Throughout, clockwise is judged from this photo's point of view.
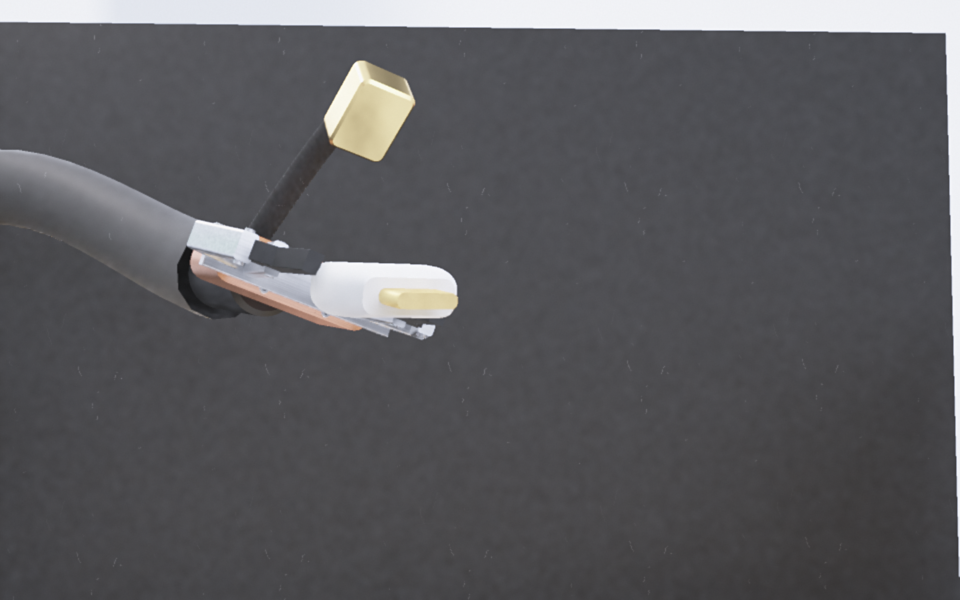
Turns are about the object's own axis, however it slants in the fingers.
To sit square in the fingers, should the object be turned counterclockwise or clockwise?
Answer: clockwise
